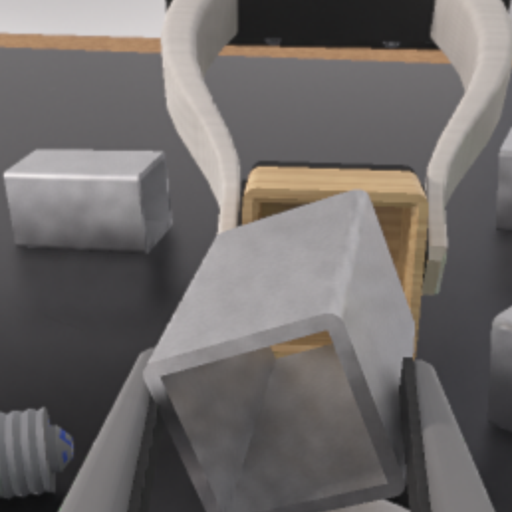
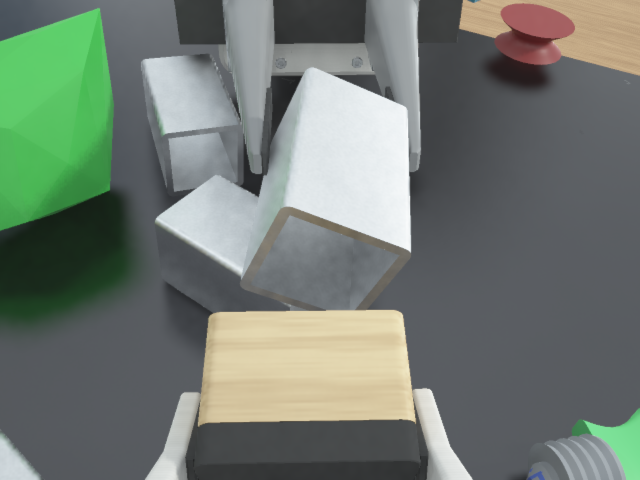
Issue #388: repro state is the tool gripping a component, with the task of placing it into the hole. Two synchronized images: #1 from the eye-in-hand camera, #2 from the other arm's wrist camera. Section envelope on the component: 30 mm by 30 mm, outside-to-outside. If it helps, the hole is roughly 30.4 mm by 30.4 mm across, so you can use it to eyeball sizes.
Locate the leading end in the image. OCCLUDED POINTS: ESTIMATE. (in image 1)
[314, 283]

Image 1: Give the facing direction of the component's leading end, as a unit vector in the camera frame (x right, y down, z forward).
[0.20, -0.43, 0.88]

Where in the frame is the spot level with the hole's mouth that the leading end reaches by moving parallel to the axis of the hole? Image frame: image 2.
[323, 345]

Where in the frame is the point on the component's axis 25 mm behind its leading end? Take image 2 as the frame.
[329, 194]

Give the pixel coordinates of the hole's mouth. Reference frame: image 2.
[306, 356]

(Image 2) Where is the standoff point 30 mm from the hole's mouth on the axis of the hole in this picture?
[305, 242]

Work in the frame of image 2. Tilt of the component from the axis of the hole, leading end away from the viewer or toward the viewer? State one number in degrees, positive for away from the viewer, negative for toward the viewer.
-6

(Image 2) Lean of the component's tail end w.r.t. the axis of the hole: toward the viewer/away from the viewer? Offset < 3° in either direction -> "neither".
away

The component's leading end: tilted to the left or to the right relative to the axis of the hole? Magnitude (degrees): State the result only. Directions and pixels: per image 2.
6° left

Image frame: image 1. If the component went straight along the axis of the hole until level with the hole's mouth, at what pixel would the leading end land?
[314, 255]

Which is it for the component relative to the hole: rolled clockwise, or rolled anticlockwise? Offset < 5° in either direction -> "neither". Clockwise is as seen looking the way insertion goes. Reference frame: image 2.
anticlockwise

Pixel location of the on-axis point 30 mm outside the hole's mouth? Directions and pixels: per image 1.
[333, 330]

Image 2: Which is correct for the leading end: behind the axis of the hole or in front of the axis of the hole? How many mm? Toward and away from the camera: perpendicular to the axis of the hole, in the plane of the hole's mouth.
5 mm in front

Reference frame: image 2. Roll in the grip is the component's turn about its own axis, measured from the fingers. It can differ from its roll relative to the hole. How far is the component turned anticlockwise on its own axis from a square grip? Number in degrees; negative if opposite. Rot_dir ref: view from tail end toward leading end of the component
23

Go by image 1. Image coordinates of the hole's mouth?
[330, 279]

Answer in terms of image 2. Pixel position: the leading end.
[321, 270]

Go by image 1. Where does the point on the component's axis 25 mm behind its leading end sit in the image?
[297, 343]
